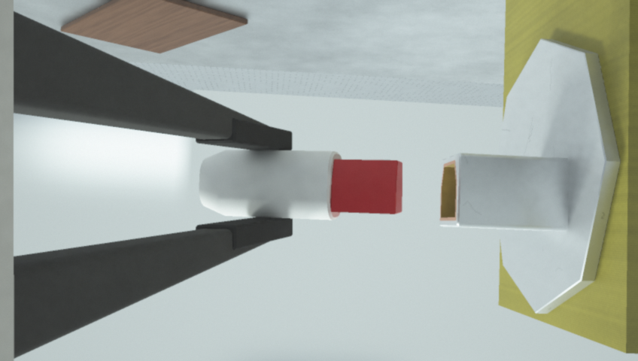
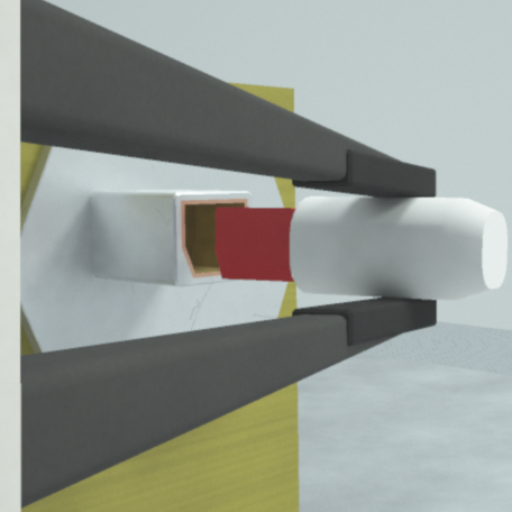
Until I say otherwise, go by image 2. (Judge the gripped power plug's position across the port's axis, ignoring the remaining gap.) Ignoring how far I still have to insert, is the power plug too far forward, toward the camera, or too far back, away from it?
It's too far forward.

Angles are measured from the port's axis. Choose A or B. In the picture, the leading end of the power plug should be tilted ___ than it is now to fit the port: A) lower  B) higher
B

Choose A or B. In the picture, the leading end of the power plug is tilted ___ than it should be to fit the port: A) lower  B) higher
A

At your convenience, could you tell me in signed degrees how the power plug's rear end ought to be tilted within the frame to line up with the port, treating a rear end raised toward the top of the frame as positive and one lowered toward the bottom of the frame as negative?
-2°

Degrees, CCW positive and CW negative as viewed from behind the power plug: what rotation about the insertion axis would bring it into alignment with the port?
3°

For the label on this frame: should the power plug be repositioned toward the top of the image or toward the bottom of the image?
Top

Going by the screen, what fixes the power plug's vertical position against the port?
Bring it higher

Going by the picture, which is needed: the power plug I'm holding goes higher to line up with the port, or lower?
higher

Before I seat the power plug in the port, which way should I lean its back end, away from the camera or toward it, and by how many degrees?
Toward the camera, by 16 degrees.

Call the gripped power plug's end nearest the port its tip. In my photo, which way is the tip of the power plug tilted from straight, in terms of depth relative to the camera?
Toward the camera

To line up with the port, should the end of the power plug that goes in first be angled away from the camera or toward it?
away
